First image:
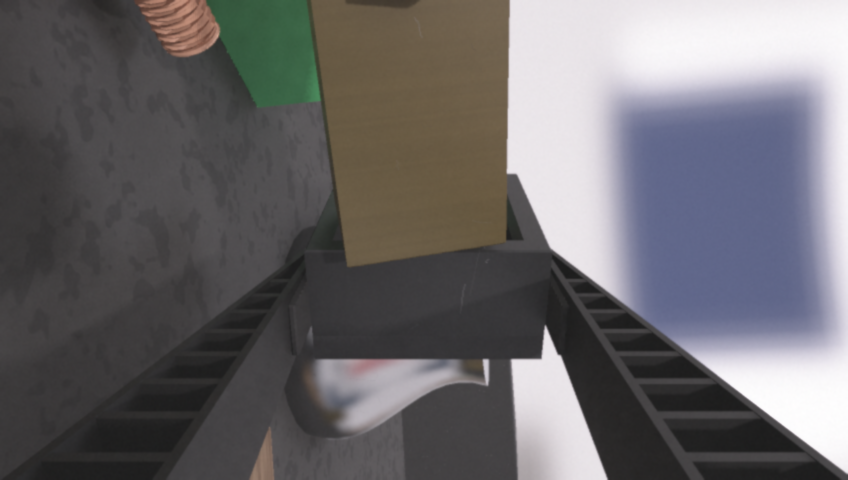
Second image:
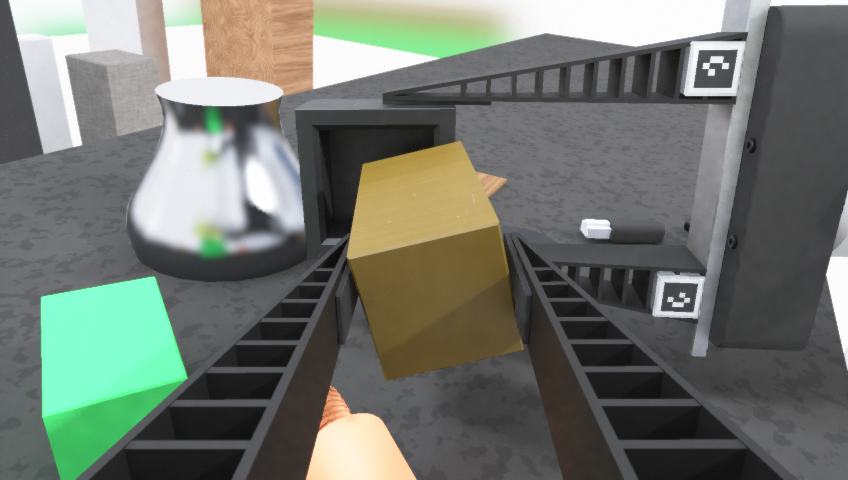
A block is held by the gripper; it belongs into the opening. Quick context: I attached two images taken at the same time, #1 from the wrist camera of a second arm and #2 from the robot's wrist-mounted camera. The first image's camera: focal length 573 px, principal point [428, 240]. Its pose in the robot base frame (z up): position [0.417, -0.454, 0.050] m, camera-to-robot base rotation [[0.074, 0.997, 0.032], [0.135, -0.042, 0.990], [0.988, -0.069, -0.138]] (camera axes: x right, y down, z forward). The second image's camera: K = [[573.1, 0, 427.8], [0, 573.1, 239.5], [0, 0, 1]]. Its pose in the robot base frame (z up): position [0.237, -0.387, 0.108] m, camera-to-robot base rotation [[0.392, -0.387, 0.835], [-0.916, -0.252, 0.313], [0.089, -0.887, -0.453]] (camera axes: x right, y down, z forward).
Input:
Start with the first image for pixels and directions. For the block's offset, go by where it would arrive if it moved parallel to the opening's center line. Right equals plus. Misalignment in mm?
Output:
-4.0 mm
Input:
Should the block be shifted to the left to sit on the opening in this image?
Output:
No
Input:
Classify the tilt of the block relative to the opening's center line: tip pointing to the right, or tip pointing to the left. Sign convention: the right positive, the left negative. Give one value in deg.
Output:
3
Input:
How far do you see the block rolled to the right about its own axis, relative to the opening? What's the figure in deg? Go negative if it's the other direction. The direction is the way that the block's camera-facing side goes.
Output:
13
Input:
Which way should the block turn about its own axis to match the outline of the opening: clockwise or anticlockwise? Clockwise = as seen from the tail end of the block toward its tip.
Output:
clockwise
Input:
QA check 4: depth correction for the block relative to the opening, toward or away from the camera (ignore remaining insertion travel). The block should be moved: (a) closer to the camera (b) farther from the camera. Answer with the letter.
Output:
b
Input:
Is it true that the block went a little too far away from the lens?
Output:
No
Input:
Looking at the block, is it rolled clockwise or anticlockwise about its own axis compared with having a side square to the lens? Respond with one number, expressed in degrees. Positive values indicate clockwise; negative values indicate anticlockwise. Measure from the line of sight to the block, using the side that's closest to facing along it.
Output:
-9
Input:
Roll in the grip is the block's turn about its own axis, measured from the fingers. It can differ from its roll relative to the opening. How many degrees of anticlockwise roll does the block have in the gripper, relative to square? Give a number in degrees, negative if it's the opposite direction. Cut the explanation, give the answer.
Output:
12
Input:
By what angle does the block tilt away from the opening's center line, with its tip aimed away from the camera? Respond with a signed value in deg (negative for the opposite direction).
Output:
4
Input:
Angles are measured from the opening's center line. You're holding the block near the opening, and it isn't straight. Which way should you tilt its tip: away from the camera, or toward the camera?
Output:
toward
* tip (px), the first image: [412, 221]
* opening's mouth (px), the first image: [428, 205]
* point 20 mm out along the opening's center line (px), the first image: [428, 132]
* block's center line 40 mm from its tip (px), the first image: [401, 52]
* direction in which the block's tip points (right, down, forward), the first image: [0.05, 0.88, 0.47]
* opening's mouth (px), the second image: [377, 187]
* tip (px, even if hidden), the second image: [422, 198]
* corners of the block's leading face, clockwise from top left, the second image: [364, 164], [459, 142], [477, 229], [388, 250]
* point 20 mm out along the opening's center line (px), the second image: [372, 202]
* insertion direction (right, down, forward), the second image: [0.01, -0.34, 0.94]
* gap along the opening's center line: 2.1 mm
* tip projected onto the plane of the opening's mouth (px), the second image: [422, 196]
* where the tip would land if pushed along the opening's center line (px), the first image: [413, 229]
